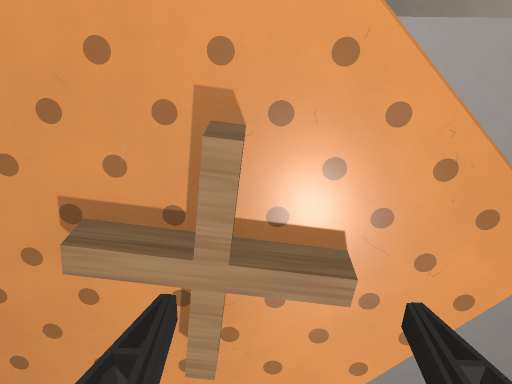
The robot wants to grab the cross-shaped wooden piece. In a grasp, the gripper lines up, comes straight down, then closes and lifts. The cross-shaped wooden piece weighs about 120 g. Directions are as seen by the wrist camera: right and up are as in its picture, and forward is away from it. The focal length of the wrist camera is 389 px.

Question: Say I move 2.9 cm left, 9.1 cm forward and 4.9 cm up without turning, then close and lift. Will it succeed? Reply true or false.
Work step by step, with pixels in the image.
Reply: Open fingertips: (155, 159) and (278, 163)
Their height above the table: 2.5 cm
Way in: clear.
The fingers overlap it by 0.6 cm from their tips.
Width at the pads: 2.0 cm
Once gripped, the pads press on it about 5° from head-on.
Weight: about 120 g
Center of mass: (212, 261), 6.9 cm horizontally from the middle of where it's gripped
The pads can hold that.
Answer: true

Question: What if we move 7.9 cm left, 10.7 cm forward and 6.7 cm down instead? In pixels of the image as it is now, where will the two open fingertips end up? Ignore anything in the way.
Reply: (73, 370) and (187, 374)

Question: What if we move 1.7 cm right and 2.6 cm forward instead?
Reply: (242, 284) and (425, 291)

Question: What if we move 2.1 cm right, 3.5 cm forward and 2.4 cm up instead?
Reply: (253, 214) and (424, 219)

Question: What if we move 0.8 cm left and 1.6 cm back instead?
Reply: (131, 326) and (396, 335)
